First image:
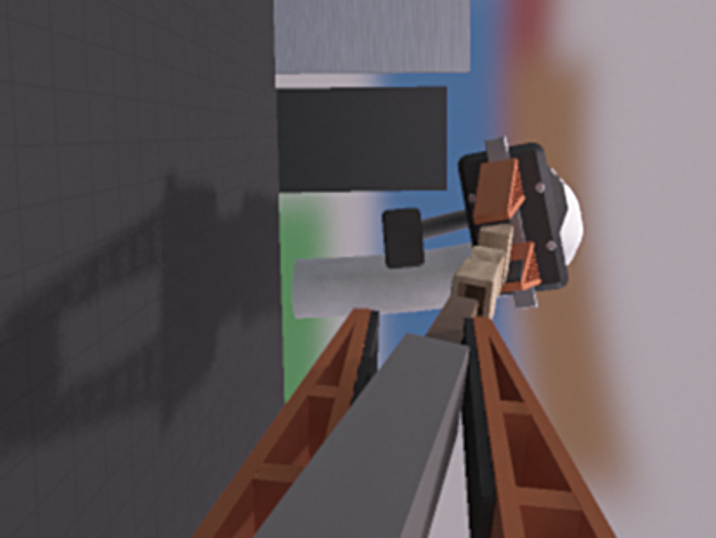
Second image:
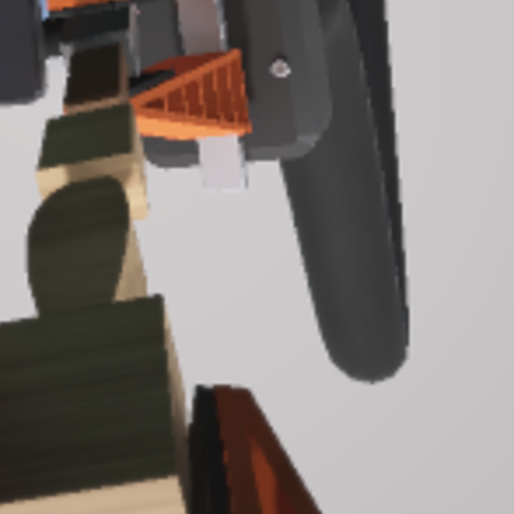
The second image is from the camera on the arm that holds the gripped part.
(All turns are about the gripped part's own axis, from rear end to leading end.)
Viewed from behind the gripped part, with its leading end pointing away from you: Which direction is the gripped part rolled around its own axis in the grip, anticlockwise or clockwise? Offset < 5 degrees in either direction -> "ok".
Anticlockwise
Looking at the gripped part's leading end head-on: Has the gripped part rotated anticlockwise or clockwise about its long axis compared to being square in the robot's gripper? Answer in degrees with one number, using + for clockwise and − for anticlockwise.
+18
